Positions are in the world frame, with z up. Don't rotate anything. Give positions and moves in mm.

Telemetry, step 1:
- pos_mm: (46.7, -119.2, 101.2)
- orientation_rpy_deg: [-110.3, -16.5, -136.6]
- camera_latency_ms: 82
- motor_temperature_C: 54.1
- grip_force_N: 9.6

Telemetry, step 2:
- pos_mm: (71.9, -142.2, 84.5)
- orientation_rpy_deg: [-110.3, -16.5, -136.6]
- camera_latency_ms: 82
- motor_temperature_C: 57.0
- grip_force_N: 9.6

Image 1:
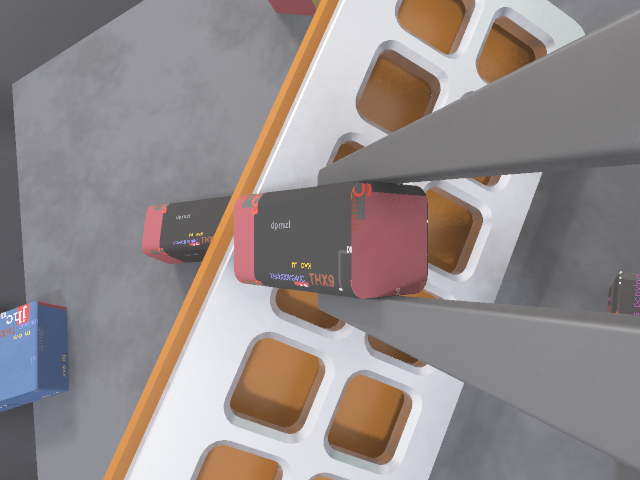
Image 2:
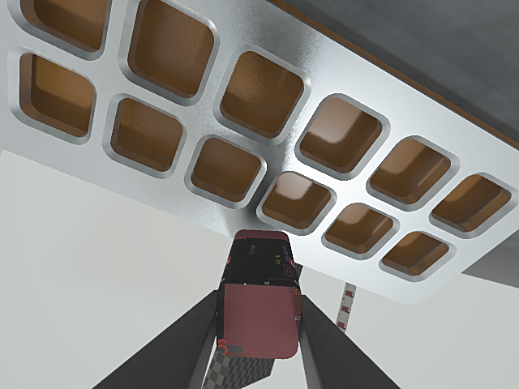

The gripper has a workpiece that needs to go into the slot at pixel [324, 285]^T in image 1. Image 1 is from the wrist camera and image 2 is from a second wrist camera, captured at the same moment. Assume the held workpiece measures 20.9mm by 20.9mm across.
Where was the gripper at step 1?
(46.7, -119.2, 101.2)
